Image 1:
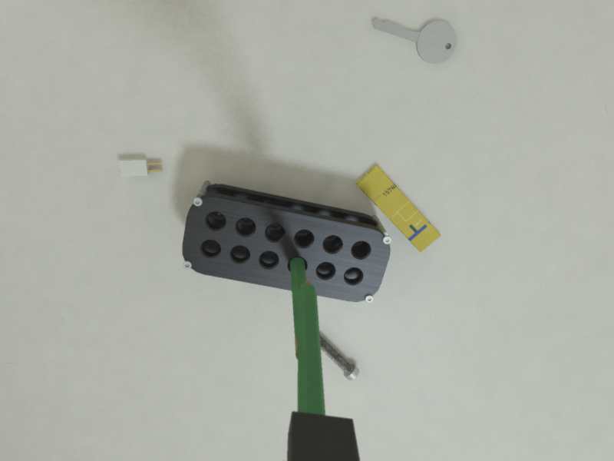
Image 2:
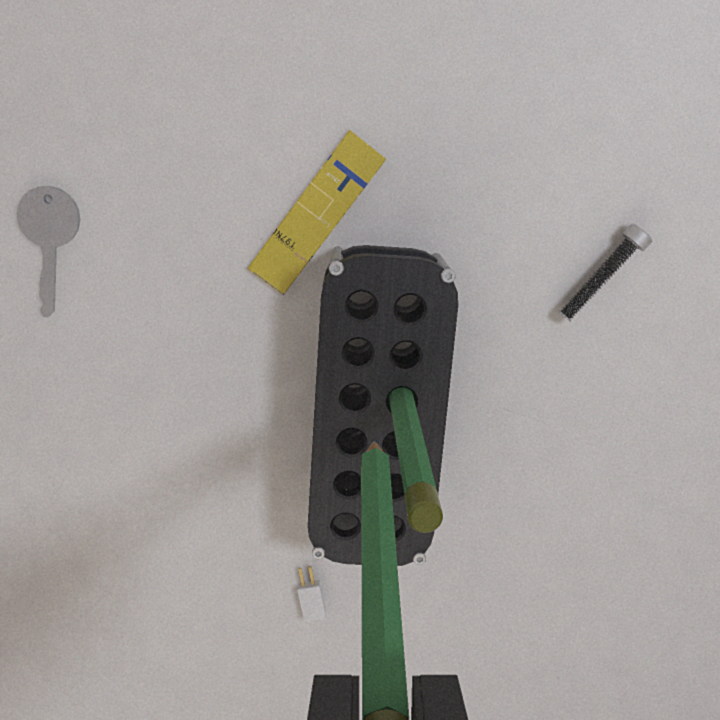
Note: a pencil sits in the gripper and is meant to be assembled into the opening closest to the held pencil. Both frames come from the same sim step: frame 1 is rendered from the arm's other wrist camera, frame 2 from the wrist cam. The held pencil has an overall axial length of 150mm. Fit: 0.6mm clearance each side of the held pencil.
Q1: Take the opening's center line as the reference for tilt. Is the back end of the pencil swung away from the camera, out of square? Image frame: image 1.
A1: No
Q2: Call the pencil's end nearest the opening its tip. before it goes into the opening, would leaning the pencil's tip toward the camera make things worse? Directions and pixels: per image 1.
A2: no
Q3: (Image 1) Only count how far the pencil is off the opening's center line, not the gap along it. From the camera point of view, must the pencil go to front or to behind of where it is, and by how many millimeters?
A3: To front, 6.2 mm
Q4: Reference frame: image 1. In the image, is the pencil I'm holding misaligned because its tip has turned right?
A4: Yes
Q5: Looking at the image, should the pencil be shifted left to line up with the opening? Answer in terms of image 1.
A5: No
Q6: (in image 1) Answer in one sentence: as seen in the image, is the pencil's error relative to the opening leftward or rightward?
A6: Its error is leftward.
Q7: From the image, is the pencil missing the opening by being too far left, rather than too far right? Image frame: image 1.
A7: Yes
